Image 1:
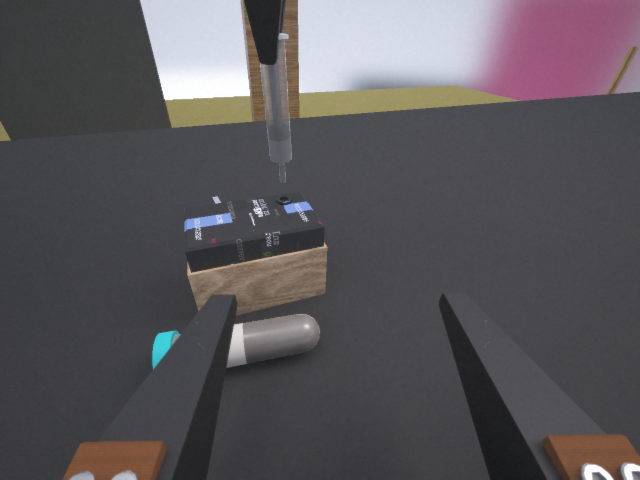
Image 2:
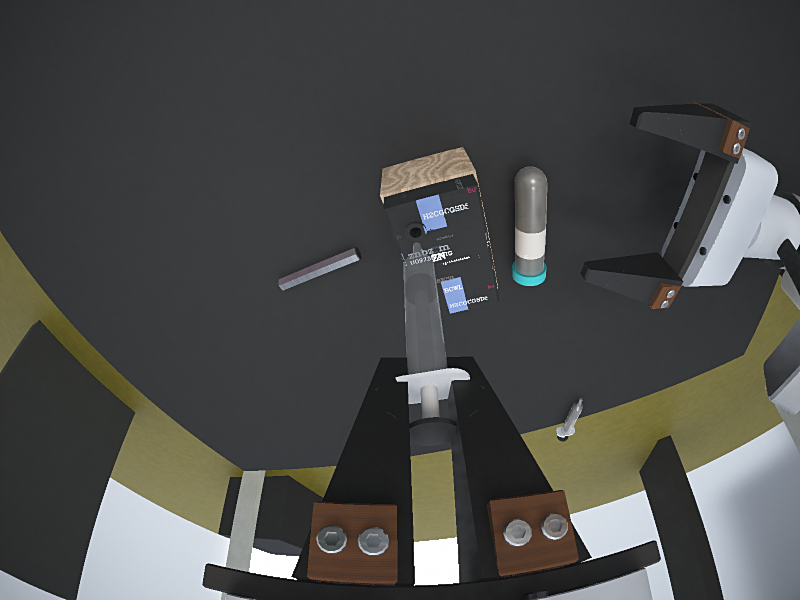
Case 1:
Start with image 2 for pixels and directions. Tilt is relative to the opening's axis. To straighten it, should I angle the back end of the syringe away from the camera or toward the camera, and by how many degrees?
Toward the camera, 1.9 degrees
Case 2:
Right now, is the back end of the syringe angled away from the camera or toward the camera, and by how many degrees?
Away from the camera, 1.9 degrees
